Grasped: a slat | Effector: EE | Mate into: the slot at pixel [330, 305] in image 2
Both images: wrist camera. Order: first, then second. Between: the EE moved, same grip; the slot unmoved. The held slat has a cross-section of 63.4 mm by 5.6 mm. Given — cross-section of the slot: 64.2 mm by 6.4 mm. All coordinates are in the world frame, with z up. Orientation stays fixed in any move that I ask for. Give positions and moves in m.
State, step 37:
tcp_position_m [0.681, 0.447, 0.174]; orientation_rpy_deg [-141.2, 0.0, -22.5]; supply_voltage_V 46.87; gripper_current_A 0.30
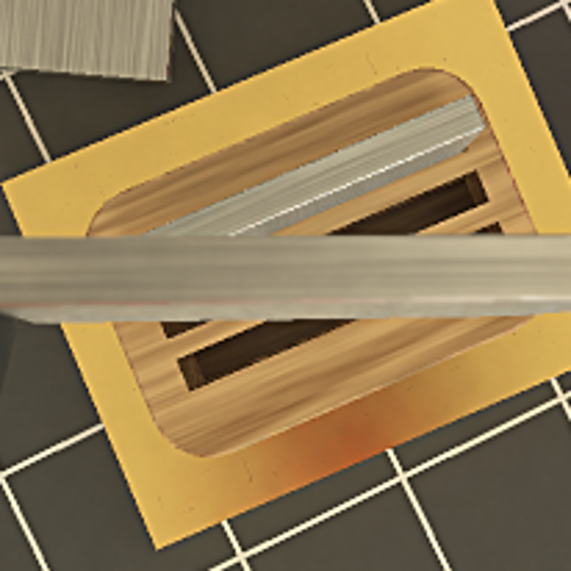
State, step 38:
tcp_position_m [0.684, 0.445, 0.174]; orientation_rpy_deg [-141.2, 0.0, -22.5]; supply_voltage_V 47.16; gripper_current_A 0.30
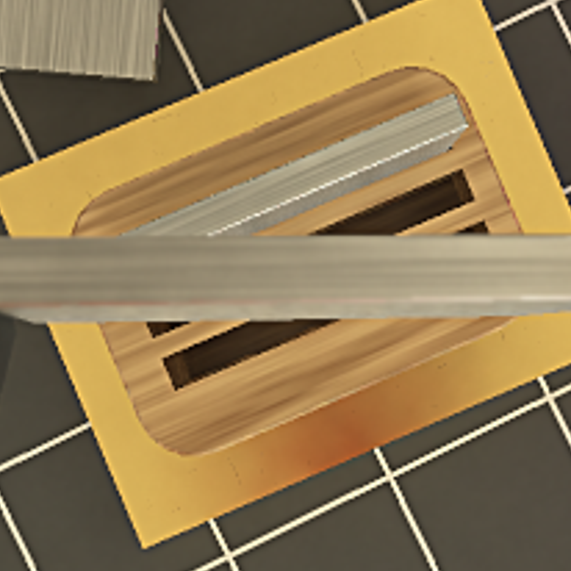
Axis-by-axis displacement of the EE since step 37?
[0.003, -0.002, 0.000]

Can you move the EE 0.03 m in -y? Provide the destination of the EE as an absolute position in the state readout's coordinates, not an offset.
[0.684, 0.415, 0.174]
